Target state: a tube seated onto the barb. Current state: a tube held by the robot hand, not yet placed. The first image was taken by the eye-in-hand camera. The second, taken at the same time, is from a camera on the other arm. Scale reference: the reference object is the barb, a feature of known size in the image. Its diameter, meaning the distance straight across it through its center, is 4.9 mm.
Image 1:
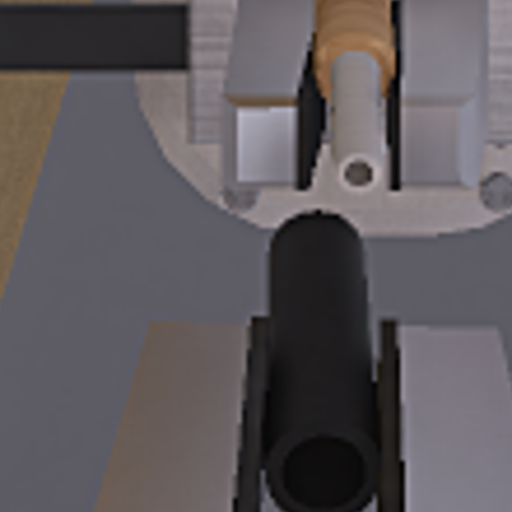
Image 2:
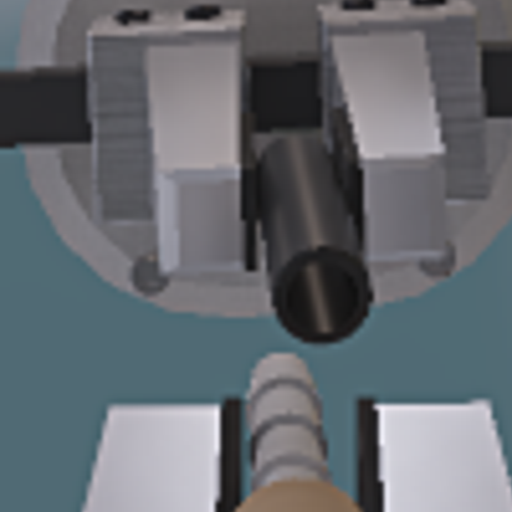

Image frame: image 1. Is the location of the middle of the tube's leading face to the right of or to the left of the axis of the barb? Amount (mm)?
Left, 3.5 mm

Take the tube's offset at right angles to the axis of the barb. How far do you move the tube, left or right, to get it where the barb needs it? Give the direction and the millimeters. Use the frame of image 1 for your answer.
3.5 mm right

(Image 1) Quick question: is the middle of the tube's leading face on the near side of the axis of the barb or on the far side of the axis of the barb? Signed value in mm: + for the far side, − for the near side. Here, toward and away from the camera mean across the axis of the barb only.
-0.2
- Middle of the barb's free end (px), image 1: (359, 173)
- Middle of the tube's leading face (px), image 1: (316, 252)
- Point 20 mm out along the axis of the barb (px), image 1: (364, 304)
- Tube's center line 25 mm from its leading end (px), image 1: (323, 458)
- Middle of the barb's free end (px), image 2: (281, 380)
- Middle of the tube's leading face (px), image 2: (322, 297)
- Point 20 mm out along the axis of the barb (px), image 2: (270, 264)
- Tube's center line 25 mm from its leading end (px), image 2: (297, 181)
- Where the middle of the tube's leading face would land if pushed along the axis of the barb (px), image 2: (335, 375)
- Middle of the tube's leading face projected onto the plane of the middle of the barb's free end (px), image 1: (317, 172)
